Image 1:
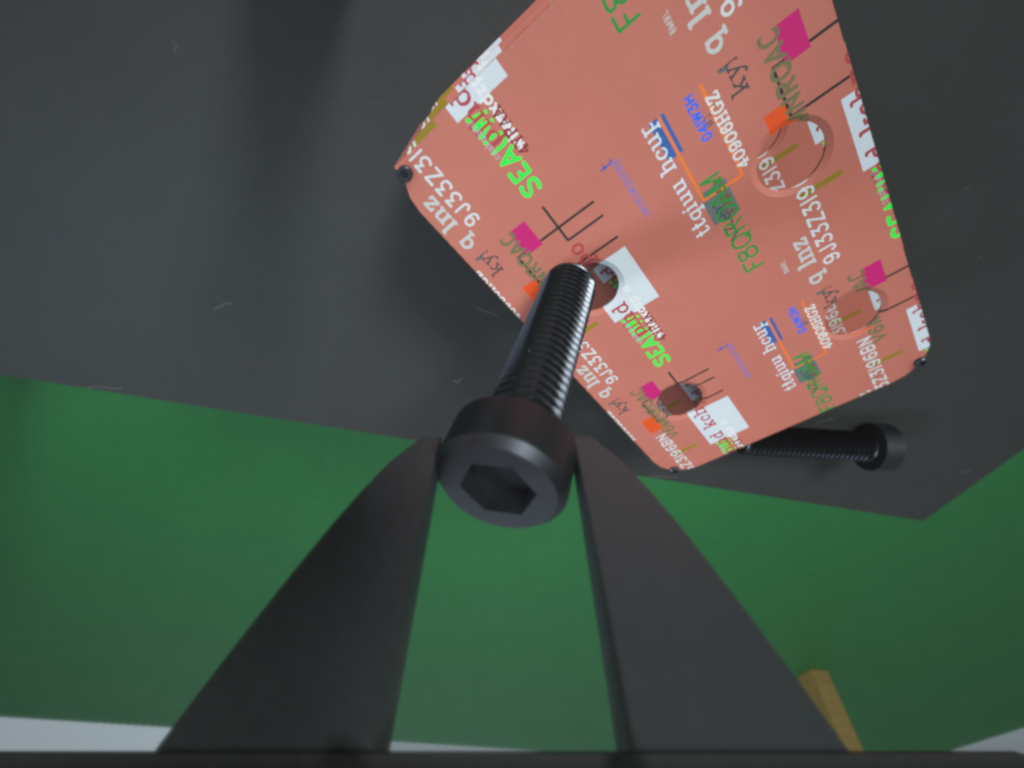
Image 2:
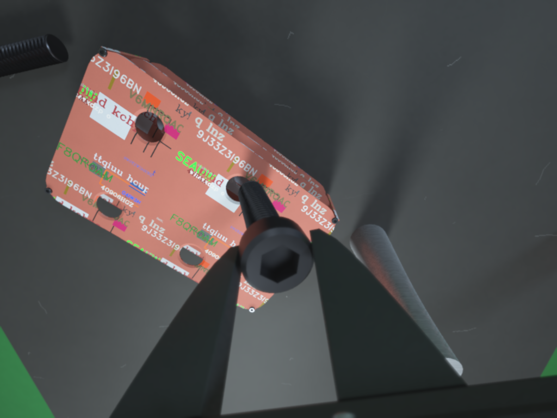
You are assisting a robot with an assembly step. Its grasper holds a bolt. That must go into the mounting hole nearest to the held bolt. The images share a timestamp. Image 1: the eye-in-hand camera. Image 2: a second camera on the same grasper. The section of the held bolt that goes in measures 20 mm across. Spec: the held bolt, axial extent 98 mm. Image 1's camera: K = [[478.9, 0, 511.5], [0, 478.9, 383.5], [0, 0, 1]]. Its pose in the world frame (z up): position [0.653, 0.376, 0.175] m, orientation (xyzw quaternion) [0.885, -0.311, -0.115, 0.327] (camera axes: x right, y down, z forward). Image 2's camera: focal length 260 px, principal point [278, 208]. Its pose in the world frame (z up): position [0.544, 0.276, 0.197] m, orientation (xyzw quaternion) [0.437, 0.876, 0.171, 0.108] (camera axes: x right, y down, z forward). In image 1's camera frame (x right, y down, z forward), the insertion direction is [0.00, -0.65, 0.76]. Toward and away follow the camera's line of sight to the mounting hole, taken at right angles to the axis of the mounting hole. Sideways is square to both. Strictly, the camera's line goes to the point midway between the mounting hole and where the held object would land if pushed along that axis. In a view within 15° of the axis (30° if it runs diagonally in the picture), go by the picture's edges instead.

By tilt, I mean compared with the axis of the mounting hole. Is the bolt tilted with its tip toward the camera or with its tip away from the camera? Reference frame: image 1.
It's tilted 5.5° with its tip away from the camera.

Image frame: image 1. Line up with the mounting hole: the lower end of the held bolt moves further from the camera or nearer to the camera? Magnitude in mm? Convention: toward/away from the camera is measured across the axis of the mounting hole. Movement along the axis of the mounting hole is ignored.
Further, 6.0 mm

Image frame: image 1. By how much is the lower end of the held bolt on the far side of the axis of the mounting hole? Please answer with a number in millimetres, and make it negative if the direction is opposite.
-6.0

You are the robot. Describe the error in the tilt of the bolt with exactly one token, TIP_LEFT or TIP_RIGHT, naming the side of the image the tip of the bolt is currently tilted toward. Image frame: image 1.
TIP_RIGHT

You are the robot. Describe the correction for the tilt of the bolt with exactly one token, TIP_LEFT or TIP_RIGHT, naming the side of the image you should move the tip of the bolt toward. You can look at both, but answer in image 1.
TIP_LEFT
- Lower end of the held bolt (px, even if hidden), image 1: [569, 285]
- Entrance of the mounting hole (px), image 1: [591, 288]
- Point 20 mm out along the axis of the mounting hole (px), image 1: [599, 317]
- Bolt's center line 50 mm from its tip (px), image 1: [542, 363]
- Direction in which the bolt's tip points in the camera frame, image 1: [0.25, -0.61, 0.75]
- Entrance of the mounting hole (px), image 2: [239, 189]
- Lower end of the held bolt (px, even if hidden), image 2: [251, 193]
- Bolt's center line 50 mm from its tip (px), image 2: [261, 218]
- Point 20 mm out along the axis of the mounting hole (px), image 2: [233, 199]
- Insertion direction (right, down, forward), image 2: [0.04, -0.39, 0.92]
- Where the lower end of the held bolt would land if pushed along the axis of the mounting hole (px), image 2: [252, 191]
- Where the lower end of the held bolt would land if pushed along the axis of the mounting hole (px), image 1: [568, 280]
